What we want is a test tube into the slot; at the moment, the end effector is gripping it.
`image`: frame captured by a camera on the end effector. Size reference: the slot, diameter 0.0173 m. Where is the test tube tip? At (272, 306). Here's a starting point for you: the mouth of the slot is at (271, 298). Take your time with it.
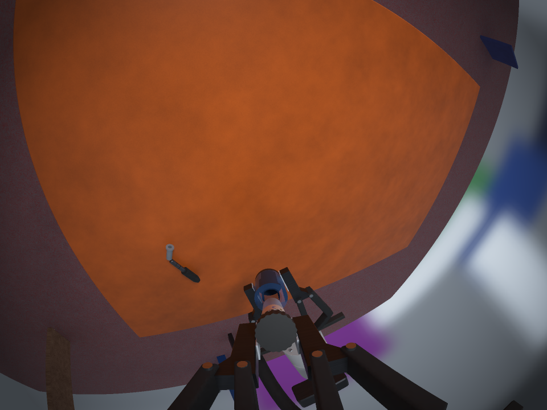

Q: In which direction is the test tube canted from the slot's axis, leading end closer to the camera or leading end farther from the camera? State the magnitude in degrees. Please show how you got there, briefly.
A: If it were straight, the test tube would be seen about 26° from end-on
It's seen about 8° from end-on
Its rear end leans 26 - 8 = 18° closer to the camera, so its leading end points farther from the camera
Answer: 18 degrees farther

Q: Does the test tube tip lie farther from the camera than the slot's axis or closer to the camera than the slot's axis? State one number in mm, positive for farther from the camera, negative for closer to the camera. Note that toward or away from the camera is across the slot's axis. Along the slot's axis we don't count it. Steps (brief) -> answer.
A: Leading end at (272, 306), slot at (271, 298)
Gap along the axis ≈ 12.2 mm
Pushed straight in, it lands at (271, 301)
Its miss has a component of 2.7 px farther from the camera
Scale that way ≈ 0.93 px/mm
Offset = 2.7 / 0.93 = 2.9 mm
Answer: 2.9
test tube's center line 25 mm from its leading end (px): (272, 310)
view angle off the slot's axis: 24 degrees
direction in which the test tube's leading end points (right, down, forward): [-0.02, 0.30, 0.95]
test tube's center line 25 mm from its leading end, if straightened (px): (274, 319)
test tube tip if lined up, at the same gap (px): (271, 303)
